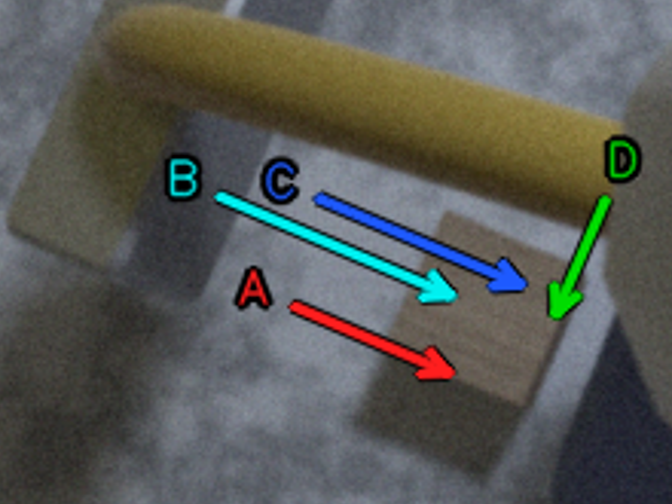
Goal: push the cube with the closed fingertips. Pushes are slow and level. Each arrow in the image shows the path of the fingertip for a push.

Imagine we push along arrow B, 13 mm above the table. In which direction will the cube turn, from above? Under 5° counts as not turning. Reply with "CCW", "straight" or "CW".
straight
